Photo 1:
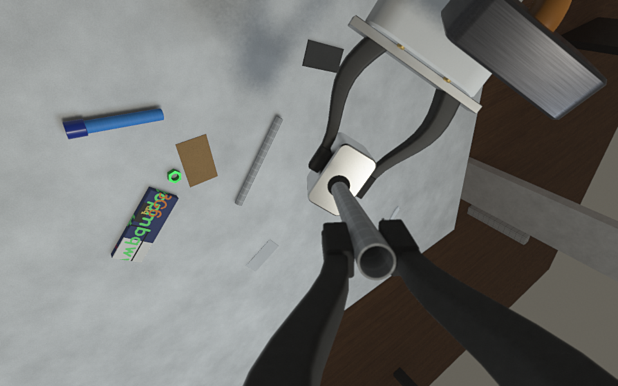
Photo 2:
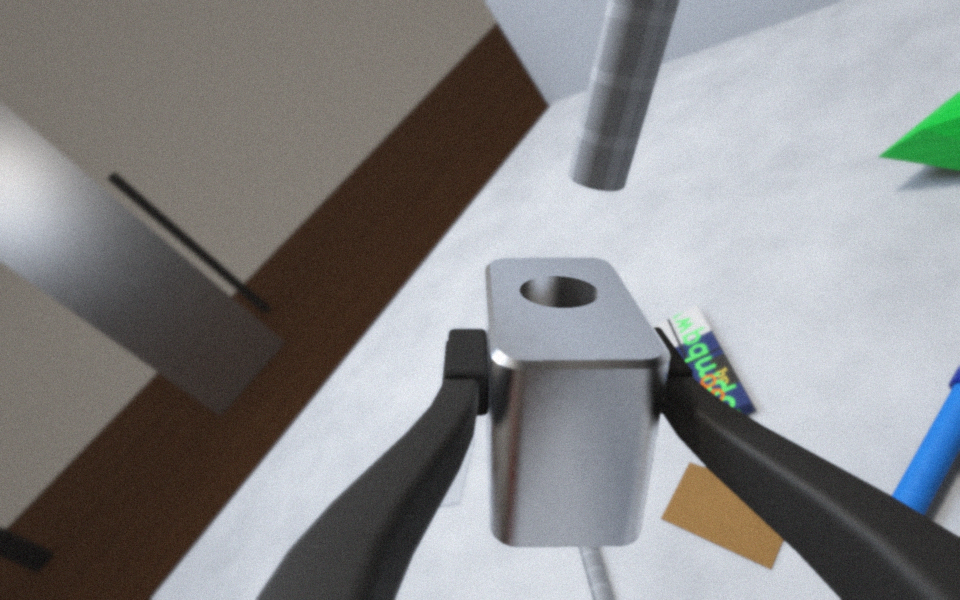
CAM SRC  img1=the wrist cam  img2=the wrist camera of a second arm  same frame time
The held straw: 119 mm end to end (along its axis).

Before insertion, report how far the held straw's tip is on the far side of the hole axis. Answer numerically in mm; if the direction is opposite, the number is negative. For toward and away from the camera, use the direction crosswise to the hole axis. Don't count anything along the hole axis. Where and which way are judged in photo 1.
-5.9

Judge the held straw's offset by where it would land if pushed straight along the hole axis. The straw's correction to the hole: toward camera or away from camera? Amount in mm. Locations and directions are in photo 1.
Away from camera, 5.9 mm.

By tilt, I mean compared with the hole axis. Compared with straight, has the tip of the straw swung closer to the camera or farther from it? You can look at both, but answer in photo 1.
farther

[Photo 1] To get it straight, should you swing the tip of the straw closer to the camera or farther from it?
closer

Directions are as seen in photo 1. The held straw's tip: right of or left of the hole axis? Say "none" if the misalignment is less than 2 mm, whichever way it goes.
none
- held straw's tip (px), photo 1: (339, 190)
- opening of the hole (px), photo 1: (338, 186)
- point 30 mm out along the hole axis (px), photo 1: (344, 203)
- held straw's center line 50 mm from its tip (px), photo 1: (348, 207)
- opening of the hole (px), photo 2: (558, 291)
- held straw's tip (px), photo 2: (596, 179)
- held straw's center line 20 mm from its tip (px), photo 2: (629, 53)
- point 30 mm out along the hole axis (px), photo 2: (569, 130)
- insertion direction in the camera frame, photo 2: [0.00, 0.91, 0.42]
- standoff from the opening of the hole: 22.3 mm
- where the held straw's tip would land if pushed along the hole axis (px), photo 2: (586, 298)
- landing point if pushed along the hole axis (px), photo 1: (336, 178)

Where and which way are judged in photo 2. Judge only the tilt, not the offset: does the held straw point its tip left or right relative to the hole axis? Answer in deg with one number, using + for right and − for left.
-9

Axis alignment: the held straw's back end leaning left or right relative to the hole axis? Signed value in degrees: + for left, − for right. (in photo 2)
-9
